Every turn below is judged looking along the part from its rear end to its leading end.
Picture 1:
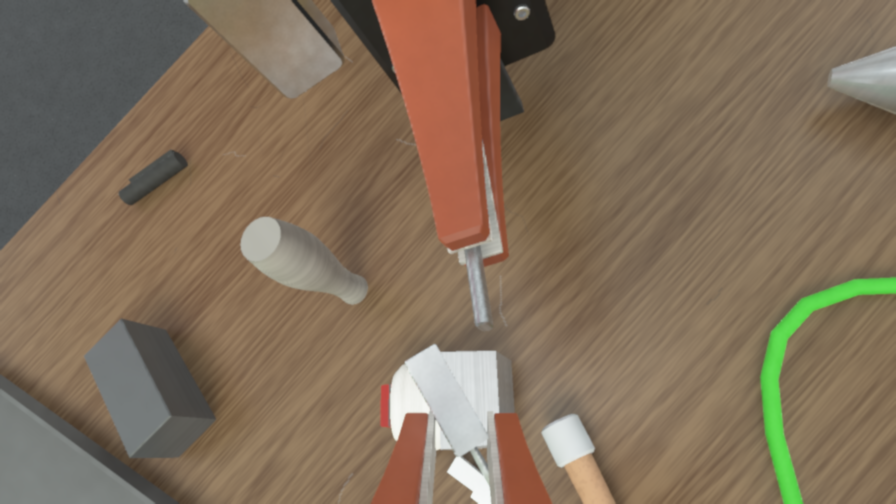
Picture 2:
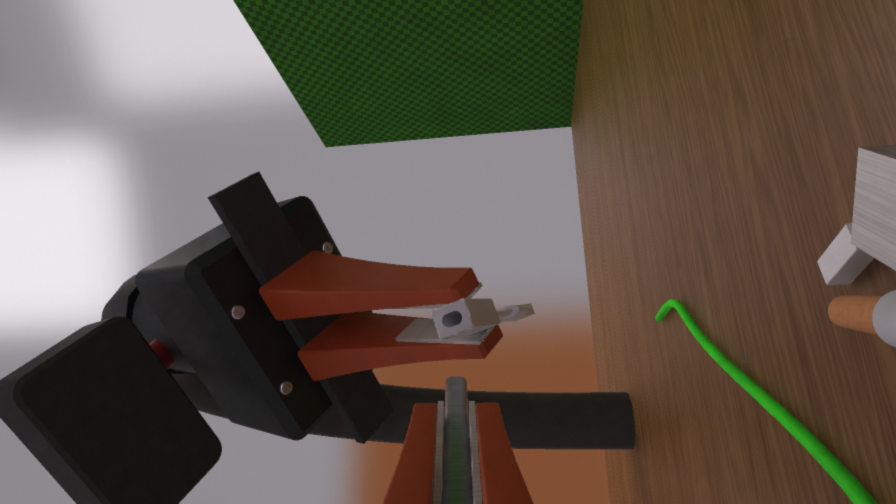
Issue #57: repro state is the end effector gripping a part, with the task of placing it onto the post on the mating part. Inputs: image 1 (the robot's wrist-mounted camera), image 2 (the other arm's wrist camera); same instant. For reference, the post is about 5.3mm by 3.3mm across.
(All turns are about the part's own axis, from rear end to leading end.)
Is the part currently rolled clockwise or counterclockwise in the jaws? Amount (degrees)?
5° clockwise

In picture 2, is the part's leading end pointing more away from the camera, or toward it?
Toward
